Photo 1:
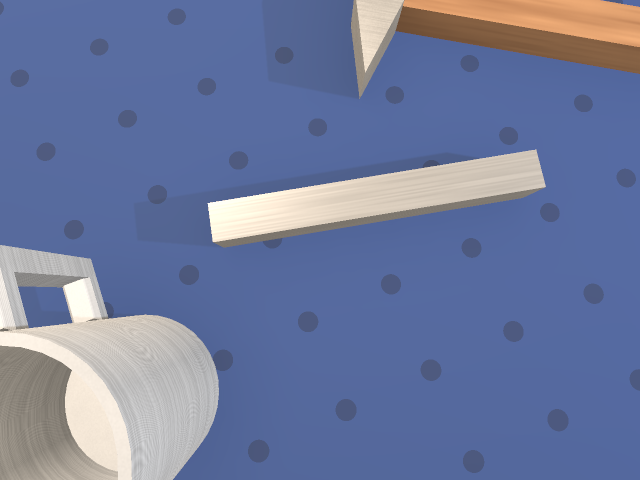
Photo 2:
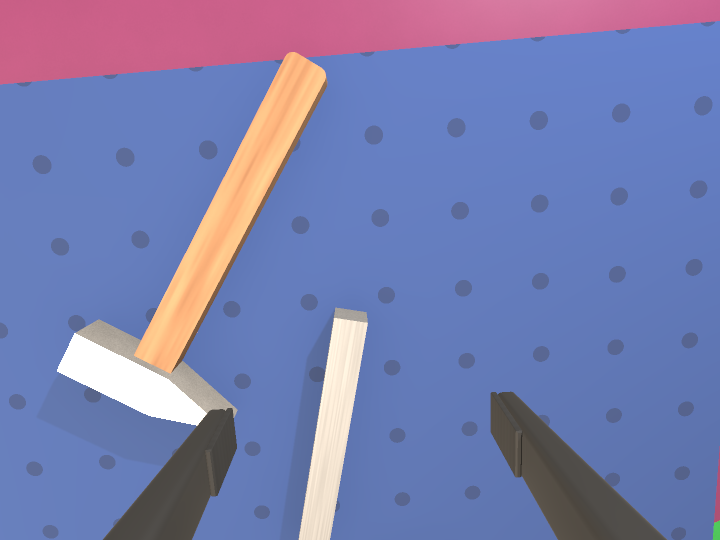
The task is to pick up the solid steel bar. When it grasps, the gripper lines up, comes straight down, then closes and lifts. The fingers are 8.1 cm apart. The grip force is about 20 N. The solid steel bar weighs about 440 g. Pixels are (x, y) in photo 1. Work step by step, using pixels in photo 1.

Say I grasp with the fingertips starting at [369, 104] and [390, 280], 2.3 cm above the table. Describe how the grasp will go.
Way in: clear.
Between the pads: nothing. They close 0.3 cm short of it.
Answer: The fingers miss it, and close on air.
